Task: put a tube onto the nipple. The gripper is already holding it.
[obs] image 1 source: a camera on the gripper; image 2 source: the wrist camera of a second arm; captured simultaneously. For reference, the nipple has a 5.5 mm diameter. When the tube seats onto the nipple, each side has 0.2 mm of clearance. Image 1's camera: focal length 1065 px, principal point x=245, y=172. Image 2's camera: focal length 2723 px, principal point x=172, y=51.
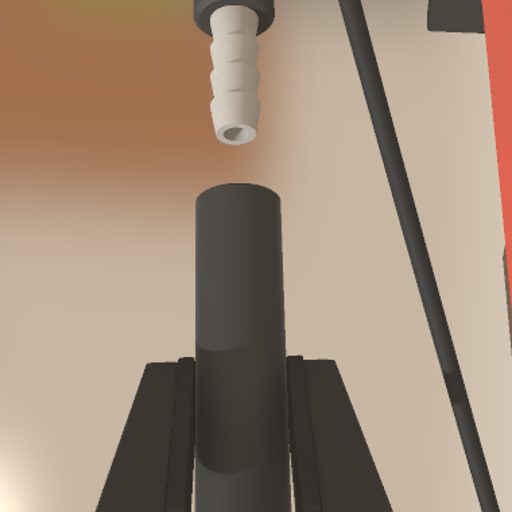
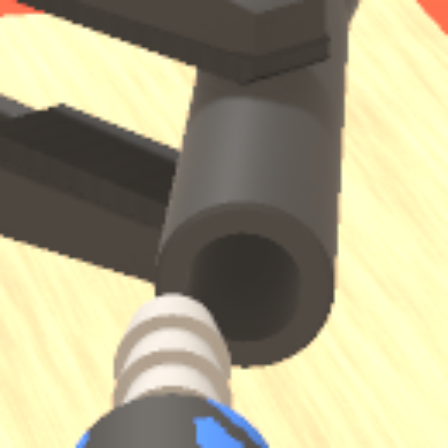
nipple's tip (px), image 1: x=236, y=134
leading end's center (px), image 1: x=238, y=199
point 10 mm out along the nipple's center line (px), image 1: x=237, y=218
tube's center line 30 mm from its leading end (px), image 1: x=242, y=490
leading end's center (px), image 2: x=243, y=287
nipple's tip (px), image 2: x=172, y=335
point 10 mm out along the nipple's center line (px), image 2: x=172, y=254
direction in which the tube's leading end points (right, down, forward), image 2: [-0.08, 0.32, -0.94]
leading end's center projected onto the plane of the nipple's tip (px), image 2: x=247, y=338
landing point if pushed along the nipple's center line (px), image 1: x=237, y=151

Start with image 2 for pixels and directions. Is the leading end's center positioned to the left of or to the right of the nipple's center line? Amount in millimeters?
right, 3.6 mm

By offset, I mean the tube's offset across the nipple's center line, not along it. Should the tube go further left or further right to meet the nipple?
left
